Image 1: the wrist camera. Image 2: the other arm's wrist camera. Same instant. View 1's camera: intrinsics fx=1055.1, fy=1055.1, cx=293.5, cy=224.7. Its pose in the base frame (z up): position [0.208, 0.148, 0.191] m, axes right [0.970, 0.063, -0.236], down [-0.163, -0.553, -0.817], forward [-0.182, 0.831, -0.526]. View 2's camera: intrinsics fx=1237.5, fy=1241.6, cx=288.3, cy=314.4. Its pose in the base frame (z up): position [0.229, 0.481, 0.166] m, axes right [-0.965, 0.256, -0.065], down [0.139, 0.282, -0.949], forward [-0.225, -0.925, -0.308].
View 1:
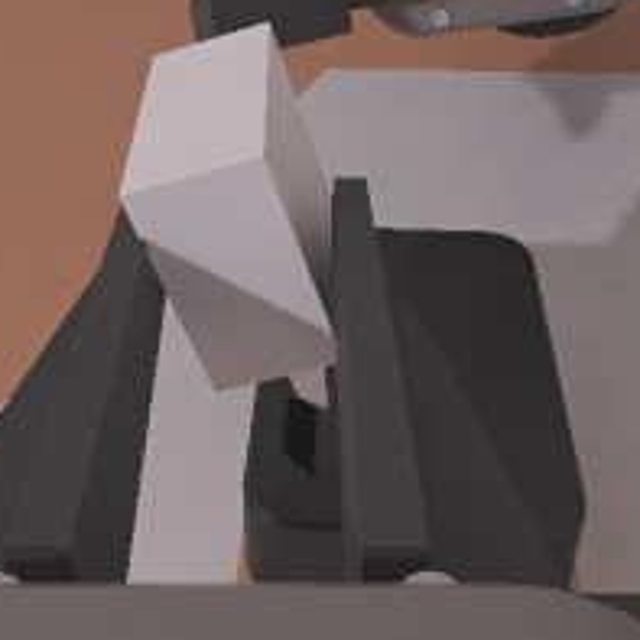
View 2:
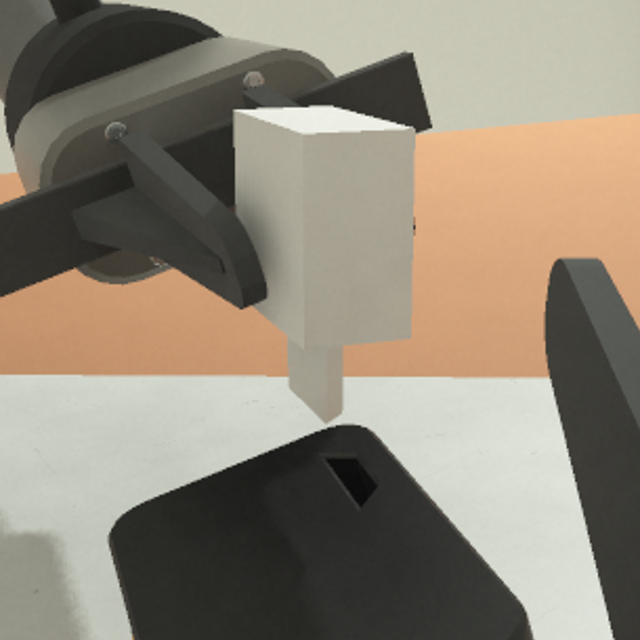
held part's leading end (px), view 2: (318, 404)
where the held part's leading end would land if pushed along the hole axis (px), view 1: (311, 432)
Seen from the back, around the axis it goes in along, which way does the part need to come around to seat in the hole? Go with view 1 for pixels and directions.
Clockwise
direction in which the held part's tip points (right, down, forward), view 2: [0.01, 0.97, 0.26]
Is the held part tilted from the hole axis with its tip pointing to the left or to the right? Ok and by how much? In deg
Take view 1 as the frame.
18° right
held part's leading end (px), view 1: (312, 367)
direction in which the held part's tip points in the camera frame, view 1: [0.30, 0.78, 0.54]
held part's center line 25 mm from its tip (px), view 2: (318, 269)
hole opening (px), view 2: (353, 473)
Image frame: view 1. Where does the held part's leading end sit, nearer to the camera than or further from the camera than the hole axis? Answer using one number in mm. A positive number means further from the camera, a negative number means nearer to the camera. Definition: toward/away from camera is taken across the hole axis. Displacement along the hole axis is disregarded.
-2.3
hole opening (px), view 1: (301, 422)
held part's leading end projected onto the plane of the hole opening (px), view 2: (340, 472)
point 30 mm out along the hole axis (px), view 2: (306, 328)
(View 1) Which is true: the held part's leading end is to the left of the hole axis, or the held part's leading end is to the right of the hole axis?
right
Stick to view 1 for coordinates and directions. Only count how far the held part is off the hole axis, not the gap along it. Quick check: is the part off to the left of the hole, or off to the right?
It's off to the right.
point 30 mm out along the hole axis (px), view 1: (302, 283)
